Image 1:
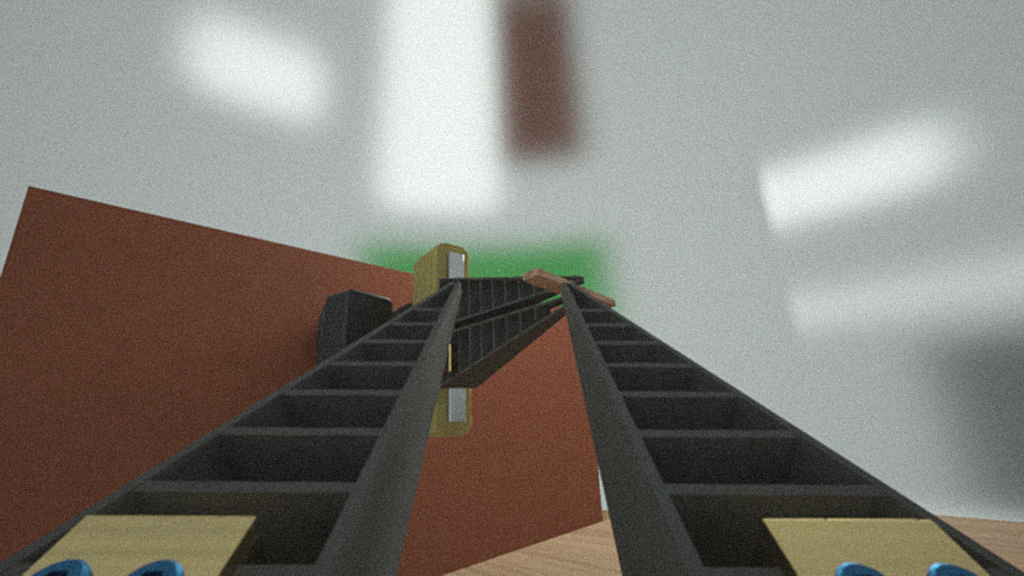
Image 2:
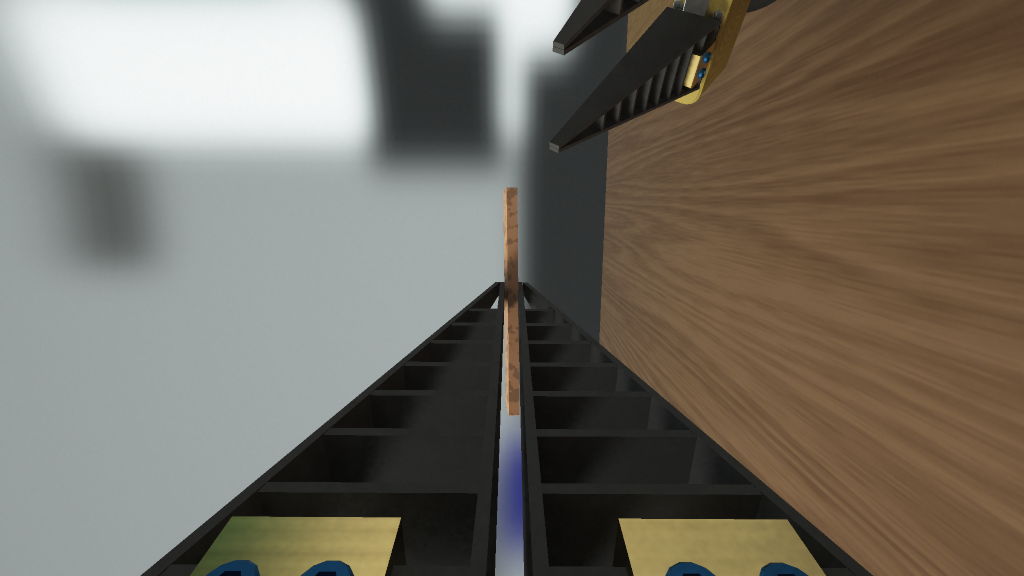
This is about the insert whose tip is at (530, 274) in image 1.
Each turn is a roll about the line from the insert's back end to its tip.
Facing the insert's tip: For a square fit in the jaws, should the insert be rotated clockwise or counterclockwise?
Clockwise
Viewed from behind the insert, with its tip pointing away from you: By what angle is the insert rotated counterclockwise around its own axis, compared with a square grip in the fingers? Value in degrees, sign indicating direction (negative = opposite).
-8.6
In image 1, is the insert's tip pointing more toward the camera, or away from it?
Toward
